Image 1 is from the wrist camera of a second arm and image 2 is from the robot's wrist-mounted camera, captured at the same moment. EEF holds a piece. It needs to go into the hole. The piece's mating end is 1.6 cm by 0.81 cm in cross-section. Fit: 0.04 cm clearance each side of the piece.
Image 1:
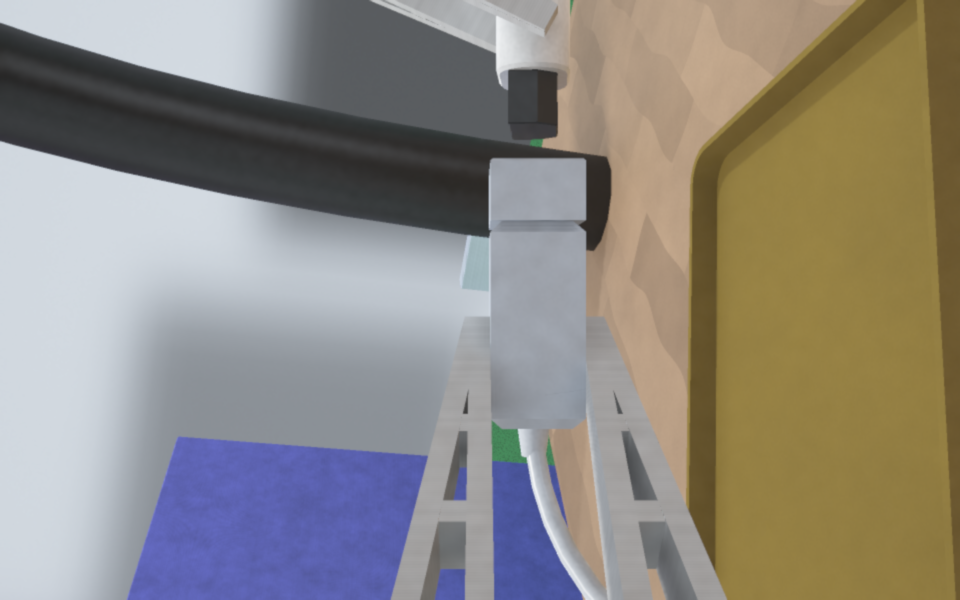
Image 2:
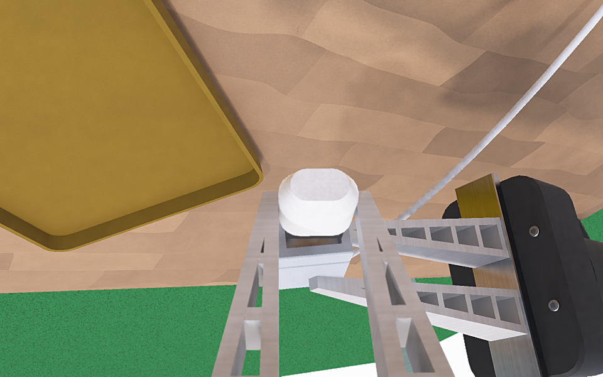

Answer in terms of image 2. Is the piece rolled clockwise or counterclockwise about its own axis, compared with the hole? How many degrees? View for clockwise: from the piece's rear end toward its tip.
clockwise, 5 deg
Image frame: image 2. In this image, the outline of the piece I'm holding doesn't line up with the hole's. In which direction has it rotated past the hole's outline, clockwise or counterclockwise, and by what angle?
Clockwise, 5°.
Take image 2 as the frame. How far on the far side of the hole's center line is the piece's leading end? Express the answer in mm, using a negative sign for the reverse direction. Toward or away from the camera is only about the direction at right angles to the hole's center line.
0.0
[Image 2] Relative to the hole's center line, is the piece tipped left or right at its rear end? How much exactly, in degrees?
0 deg
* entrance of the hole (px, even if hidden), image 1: (533, 167)
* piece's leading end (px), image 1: (533, 132)
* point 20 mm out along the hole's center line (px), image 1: (533, 50)
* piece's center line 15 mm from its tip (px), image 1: (533, 43)
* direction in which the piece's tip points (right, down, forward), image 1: [0.00, 1.00, 0.01]
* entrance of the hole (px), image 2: (312, 232)
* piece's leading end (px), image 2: (313, 225)
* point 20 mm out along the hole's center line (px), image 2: (316, 209)
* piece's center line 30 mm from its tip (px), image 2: (319, 186)
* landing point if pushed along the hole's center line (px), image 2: (312, 232)
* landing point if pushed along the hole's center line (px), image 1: (533, 167)
